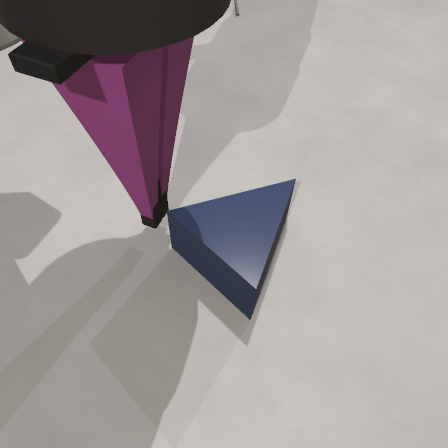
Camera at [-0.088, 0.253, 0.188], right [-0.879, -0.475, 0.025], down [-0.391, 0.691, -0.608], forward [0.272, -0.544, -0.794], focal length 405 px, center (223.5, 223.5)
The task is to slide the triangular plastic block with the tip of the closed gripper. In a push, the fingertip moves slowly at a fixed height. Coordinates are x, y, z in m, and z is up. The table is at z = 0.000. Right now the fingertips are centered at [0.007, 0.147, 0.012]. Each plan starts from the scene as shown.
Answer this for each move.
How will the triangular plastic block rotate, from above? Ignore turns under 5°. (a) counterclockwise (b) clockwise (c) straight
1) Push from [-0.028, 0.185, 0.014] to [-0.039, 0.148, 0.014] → c
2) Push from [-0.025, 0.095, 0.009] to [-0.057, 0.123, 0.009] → b
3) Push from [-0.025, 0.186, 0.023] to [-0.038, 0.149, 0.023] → c
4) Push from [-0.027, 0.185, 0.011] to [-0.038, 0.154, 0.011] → c
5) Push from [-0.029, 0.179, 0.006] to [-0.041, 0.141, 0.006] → c
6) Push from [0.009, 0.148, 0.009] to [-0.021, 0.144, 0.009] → a
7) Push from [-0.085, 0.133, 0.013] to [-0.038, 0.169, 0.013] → b
